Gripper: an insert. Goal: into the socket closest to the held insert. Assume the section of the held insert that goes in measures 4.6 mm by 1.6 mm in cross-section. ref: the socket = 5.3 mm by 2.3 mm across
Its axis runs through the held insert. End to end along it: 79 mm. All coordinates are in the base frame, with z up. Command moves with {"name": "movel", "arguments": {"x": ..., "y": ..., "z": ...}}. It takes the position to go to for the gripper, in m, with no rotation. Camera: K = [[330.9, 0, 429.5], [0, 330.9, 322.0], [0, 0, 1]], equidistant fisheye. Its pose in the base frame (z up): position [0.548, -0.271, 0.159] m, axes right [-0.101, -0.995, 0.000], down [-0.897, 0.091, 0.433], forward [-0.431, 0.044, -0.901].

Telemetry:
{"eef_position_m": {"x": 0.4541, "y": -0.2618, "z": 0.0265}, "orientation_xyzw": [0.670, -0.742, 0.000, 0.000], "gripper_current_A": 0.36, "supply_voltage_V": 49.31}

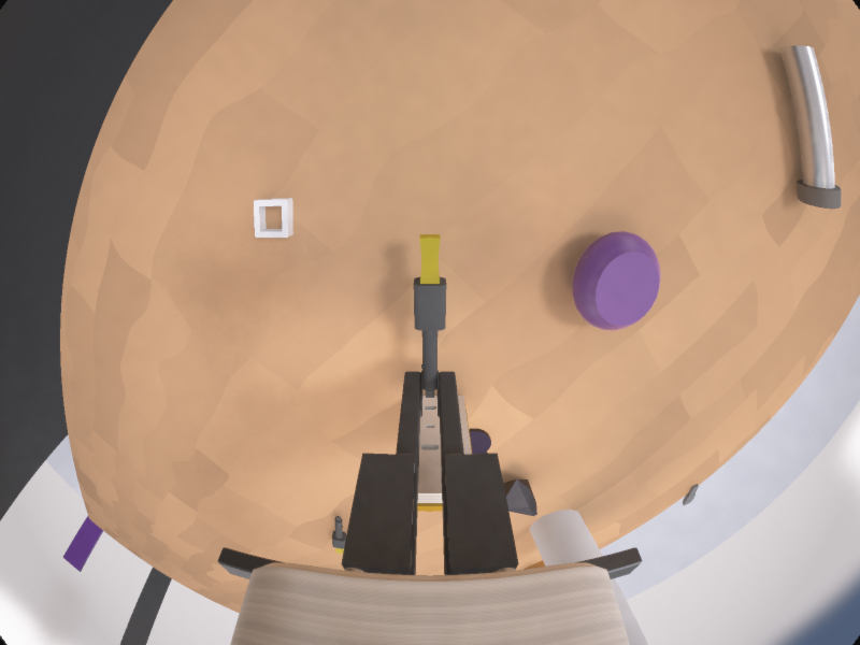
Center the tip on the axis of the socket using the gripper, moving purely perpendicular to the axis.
{"name": "movel", "arguments": {"x": 0.4541, "y": -0.2618, "z": 0.0265}}
